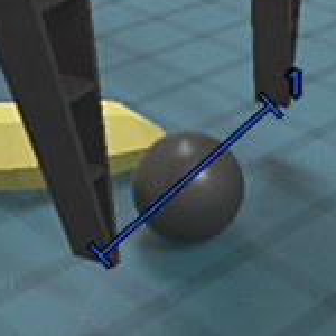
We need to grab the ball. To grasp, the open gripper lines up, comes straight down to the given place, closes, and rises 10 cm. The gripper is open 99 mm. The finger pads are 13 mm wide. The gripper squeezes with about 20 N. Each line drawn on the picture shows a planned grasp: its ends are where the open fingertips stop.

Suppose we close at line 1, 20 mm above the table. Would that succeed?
Yes.
